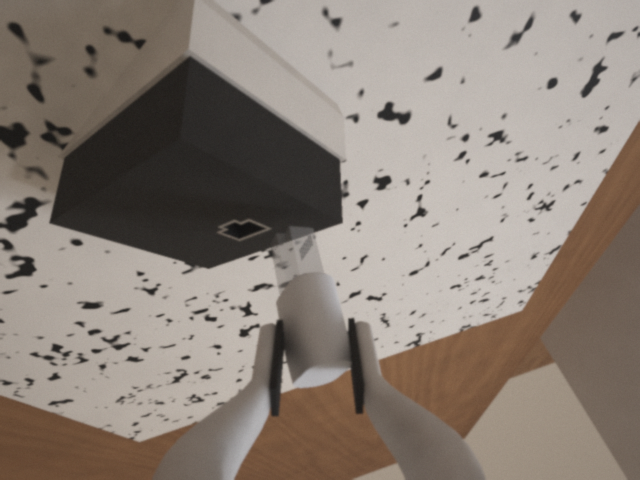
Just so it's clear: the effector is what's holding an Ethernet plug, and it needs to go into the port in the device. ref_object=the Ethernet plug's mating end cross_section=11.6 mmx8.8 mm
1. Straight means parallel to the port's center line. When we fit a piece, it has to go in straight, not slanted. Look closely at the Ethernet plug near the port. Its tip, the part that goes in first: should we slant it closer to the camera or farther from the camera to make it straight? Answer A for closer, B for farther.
A

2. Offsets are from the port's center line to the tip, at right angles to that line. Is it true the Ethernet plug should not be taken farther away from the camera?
No

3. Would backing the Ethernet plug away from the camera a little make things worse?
No

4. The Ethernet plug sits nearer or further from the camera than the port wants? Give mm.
Nearer, 11.4 mm.

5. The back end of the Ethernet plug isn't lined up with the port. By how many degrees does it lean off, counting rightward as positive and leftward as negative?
+9.6°

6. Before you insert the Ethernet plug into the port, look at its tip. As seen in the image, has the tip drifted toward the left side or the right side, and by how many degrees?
The left side, 9.6 degrees

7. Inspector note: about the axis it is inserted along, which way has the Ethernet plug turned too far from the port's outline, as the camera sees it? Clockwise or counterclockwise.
counterclockwise

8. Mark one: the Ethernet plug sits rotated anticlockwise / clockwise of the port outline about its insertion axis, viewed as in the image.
anticlockwise

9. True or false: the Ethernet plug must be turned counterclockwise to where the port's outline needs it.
False

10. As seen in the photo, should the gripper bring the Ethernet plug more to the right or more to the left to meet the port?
It should bring it more to the left.
